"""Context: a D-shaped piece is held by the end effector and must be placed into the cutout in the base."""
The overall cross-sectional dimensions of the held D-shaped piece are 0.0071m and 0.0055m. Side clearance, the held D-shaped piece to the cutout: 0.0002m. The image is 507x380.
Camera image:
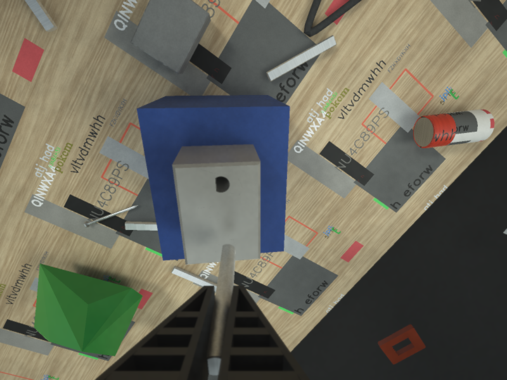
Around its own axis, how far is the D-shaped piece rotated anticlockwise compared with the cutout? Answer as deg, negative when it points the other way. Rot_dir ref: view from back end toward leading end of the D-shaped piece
-0.2
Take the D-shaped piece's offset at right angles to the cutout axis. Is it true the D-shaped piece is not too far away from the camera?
No
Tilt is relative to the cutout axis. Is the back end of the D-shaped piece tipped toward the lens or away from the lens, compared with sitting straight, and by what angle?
Toward the lens, 1.9°
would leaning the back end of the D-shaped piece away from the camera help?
yes
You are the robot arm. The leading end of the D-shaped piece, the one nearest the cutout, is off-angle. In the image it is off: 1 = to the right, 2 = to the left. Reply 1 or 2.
1
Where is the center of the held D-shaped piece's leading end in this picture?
[227, 250]
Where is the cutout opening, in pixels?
[220, 184]
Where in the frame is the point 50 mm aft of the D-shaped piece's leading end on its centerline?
[216, 356]
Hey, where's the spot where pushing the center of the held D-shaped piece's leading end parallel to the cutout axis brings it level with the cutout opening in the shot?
[227, 238]
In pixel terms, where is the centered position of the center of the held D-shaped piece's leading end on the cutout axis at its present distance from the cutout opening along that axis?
[220, 193]
